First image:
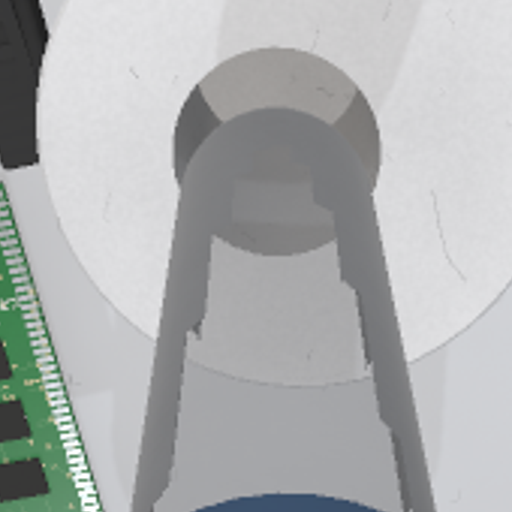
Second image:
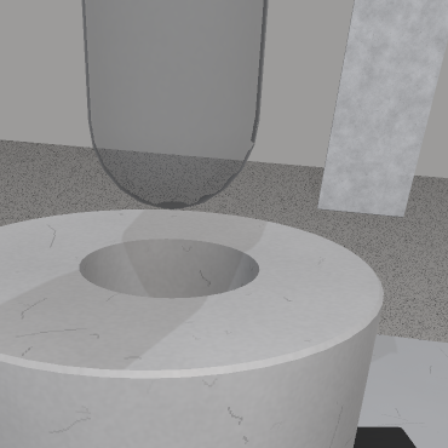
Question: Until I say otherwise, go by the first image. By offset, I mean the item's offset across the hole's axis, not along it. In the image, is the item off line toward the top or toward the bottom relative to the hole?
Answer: Toward the bottom
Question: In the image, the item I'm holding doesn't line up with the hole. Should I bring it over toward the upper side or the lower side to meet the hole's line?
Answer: upper
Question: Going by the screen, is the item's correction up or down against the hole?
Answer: The correction is up on the screen.
